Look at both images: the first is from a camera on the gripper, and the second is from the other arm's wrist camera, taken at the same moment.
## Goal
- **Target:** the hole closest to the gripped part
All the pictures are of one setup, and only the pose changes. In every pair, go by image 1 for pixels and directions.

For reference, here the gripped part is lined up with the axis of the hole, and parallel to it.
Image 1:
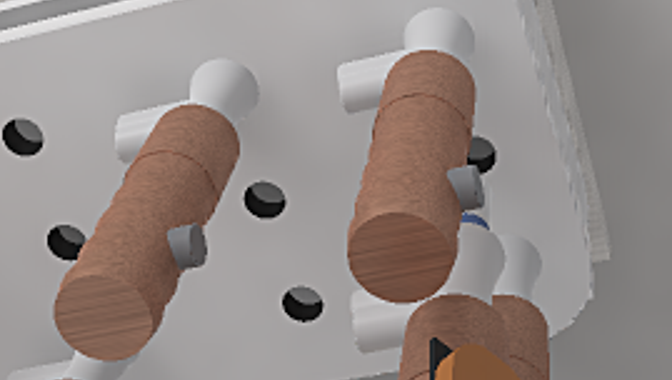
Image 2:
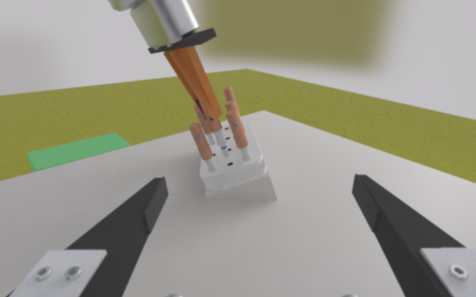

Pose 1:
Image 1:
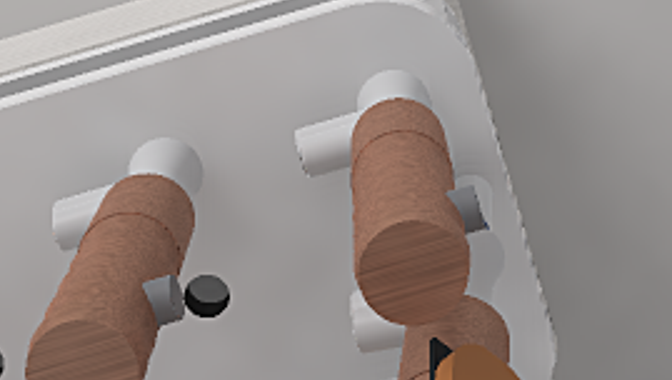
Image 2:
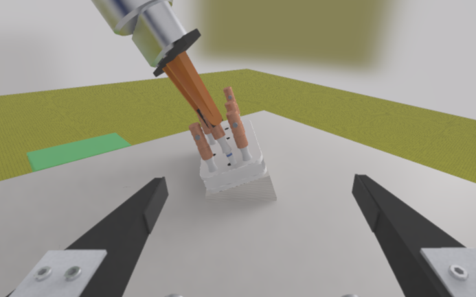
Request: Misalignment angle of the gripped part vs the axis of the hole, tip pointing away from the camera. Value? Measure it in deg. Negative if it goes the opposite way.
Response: -8
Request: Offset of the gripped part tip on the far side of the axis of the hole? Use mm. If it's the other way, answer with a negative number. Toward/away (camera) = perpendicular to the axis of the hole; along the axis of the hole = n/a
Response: -5.2
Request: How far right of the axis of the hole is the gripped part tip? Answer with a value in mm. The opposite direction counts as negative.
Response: 6.7
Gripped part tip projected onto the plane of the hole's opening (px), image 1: (468, 186)
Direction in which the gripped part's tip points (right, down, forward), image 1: [0.09, -0.30, 0.95]
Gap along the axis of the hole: 2.7 mm

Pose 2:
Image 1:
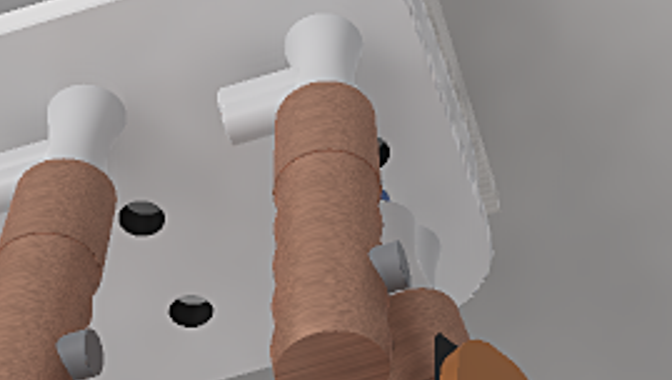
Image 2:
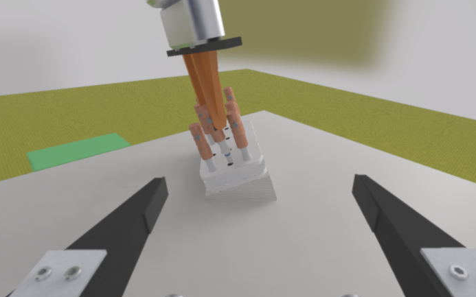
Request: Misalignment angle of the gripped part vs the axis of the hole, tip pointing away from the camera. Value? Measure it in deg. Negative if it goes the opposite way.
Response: 0
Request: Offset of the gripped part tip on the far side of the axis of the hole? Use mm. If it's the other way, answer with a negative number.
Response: -1.0
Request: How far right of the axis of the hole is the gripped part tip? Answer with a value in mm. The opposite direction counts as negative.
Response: -2.3
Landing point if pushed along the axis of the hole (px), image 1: (349, 149)
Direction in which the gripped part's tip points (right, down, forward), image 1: [-0.27, -0.44, 0.86]
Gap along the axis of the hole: 1.8 mm

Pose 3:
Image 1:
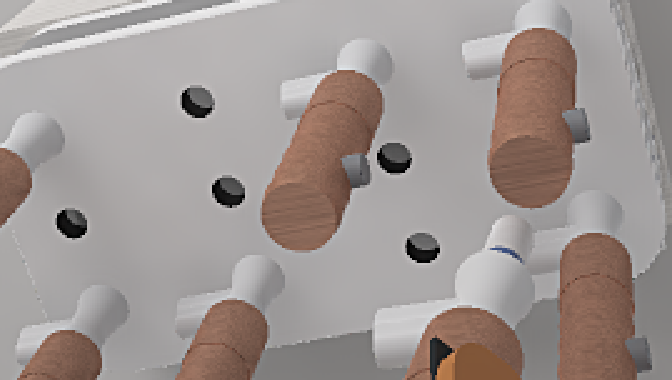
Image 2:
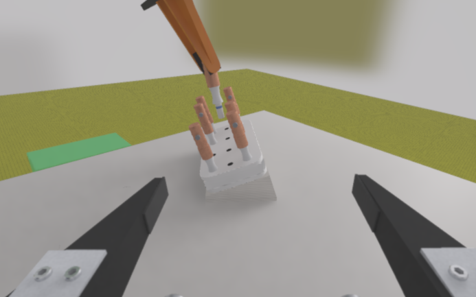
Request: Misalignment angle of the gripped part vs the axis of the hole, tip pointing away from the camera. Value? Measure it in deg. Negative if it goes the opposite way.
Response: 5
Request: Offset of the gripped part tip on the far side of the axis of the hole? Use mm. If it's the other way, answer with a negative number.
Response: -6.2
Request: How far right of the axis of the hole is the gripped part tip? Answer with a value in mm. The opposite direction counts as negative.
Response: -7.8
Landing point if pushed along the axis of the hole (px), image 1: (528, 88)
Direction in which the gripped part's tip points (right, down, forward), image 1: [0.22, -0.17, 0.96]
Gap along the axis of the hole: 51.0 mm

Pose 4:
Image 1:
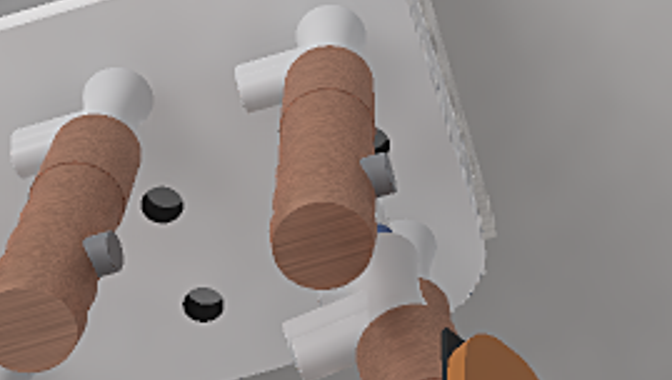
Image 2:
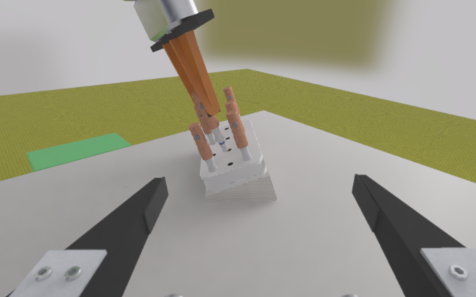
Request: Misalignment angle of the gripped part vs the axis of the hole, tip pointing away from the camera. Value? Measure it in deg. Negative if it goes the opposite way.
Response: 0
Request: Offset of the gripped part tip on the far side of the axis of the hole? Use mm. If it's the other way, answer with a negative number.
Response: -0.2
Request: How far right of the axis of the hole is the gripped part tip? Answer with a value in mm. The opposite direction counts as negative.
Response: -1.7
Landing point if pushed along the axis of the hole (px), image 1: (358, 145)
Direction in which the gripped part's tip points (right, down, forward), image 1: [-0.23, -0.30, 0.93]
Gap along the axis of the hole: 16.7 mm
